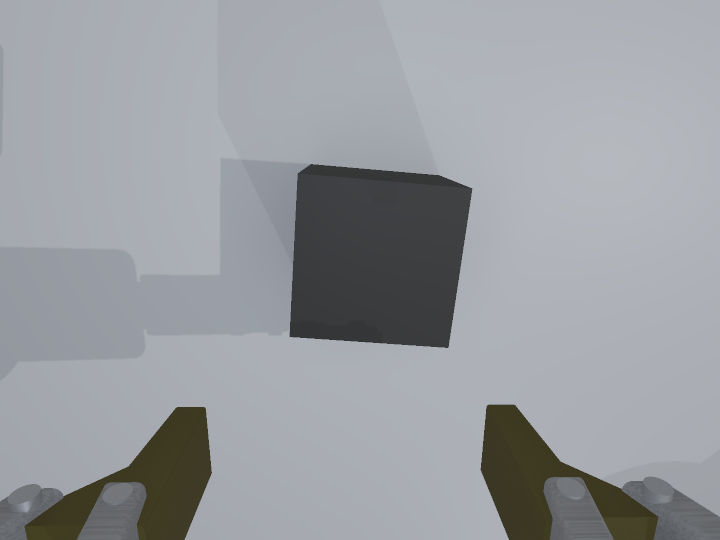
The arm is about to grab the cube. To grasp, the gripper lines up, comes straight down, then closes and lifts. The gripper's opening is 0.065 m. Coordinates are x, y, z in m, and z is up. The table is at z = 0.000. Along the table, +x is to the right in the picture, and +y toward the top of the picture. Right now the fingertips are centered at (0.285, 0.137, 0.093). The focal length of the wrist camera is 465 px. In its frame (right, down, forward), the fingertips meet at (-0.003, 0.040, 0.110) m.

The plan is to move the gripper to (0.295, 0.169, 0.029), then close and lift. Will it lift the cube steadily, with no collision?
Yes.
